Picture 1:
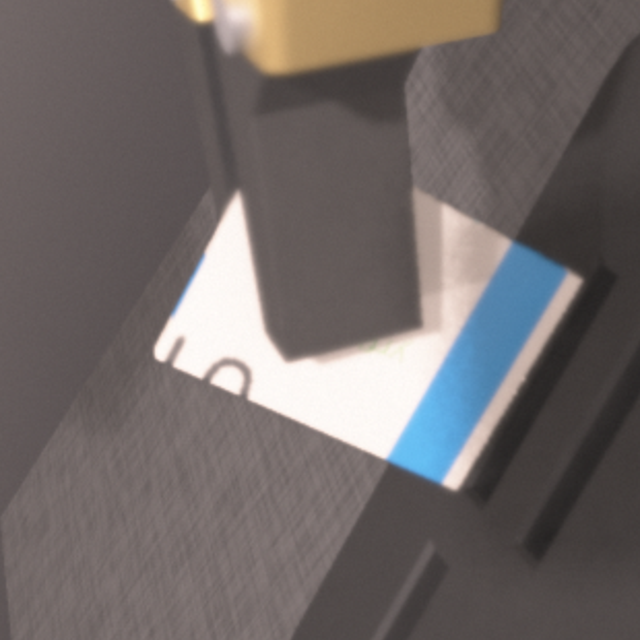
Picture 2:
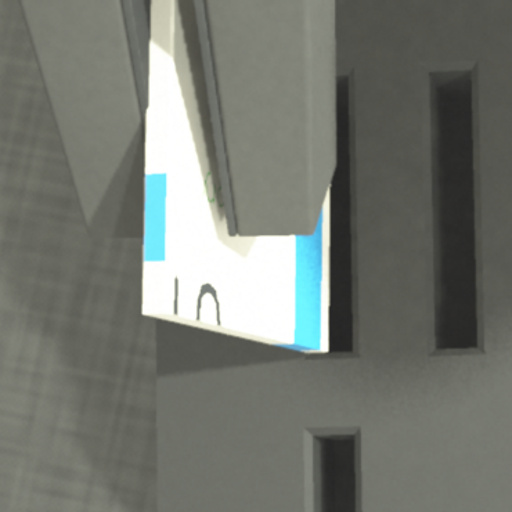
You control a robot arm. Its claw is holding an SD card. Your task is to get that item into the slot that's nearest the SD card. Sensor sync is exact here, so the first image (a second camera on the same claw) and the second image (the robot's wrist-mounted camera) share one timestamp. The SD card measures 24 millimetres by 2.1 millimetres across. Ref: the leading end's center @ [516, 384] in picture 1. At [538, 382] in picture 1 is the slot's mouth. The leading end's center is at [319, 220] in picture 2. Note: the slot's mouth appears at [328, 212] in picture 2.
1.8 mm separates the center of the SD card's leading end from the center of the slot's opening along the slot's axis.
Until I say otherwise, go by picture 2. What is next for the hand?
Tilt the SD card's rear end 11.3° right, pivoting on its leading end. Shift the SD card 1.1 mm up in the image. Then guide it straight in.
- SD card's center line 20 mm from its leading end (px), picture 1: [336, 295]
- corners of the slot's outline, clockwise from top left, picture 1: [595, 260], [615, 274], [482, 503], [466, 484]
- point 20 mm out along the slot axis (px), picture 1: [371, 310]
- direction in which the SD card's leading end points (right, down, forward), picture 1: [0.81, 0.38, 0.44]
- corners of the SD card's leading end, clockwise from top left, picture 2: [310, 91], [331, 90], [328, 351], [306, 352]
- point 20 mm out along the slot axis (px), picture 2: [286, 169]
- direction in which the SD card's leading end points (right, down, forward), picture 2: [0.28, 0.07, 0.96]
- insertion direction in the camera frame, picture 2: [0.08, 0.07, 0.99]
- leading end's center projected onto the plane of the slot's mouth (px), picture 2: [322, 224]
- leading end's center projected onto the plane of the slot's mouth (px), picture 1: [530, 389]
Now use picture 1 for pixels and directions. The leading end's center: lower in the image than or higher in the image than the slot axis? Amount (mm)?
0.9 mm lower
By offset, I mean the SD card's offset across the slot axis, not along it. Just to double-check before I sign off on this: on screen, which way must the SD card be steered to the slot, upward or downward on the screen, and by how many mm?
Upward, 0.9 mm
